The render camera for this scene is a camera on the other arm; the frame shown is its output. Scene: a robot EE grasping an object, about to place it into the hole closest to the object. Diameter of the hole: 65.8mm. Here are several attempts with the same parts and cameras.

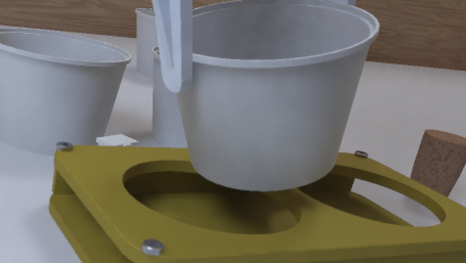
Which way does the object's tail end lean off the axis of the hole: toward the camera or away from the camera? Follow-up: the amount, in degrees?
12° toward
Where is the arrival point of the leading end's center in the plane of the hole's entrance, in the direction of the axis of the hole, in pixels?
(254,184)
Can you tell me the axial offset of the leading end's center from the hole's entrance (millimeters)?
12.3

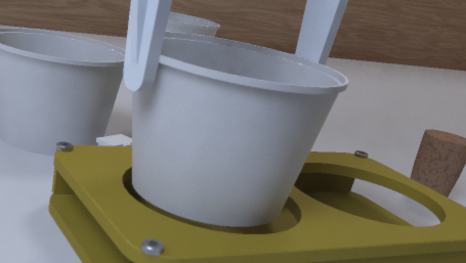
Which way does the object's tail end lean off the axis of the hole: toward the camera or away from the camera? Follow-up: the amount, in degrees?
0°
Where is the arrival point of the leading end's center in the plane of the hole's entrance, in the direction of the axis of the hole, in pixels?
(206,193)
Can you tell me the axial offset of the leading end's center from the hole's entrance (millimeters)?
0.4

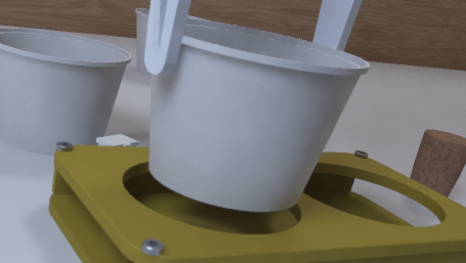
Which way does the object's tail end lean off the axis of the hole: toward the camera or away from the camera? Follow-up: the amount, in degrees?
0°
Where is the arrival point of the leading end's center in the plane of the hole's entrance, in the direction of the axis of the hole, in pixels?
(219,195)
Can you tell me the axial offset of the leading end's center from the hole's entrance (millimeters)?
6.2

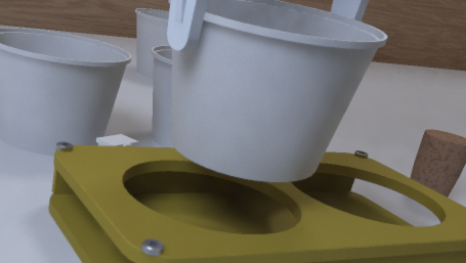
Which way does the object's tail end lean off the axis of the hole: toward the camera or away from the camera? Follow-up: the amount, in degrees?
3° toward
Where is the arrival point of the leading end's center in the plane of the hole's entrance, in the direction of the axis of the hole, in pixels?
(233,187)
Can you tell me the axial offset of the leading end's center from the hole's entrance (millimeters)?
14.7

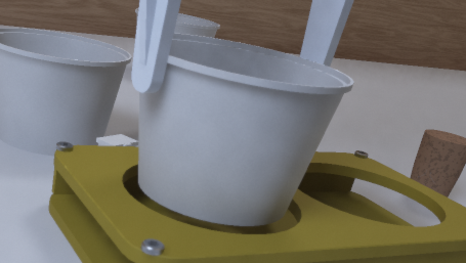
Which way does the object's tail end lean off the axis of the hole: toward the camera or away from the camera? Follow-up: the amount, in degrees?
0°
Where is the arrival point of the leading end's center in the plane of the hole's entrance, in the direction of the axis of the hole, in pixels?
(211,193)
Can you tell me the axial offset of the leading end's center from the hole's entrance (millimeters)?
0.1

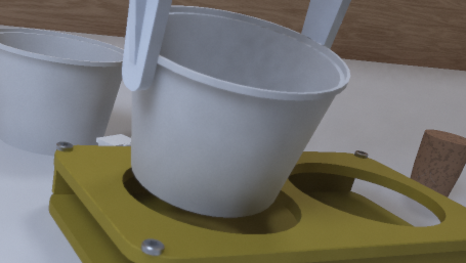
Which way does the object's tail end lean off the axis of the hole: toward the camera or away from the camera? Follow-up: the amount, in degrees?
10° toward
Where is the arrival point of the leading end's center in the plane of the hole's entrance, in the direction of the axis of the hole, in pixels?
(201,186)
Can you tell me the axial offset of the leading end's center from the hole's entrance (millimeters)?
5.0
